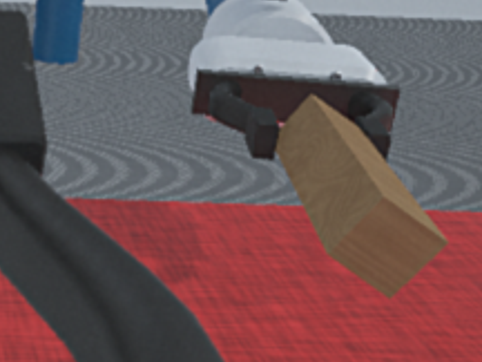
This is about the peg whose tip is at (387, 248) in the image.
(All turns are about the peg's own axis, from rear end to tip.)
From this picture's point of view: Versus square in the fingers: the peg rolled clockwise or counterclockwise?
clockwise
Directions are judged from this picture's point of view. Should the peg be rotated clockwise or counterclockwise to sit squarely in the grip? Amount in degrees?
counterclockwise, 31°
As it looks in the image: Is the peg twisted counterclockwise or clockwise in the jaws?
clockwise
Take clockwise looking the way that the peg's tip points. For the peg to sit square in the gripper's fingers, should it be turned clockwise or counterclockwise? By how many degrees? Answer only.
clockwise, 31°
